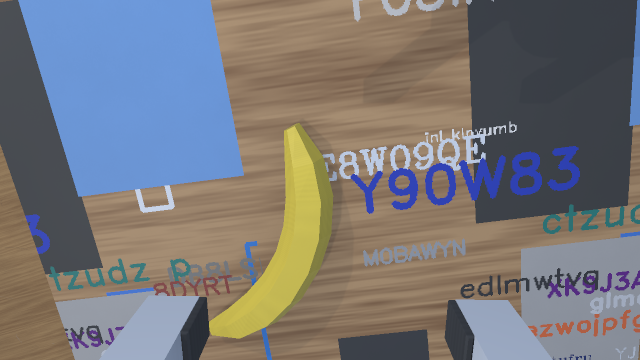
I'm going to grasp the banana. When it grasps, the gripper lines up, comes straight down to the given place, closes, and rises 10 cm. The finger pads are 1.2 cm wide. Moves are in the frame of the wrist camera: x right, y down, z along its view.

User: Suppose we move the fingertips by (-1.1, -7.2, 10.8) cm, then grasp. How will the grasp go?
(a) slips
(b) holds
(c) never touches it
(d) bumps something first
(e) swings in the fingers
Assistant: c

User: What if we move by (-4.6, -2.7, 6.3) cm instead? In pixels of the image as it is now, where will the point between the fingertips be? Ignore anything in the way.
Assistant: (217, 205)

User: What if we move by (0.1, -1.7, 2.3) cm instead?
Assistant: (329, 243)

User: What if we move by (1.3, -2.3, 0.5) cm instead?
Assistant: (371, 230)

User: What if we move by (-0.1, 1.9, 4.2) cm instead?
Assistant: (323, 330)

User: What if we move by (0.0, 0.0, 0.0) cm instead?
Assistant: (325, 317)

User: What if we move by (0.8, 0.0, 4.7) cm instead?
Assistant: (344, 277)
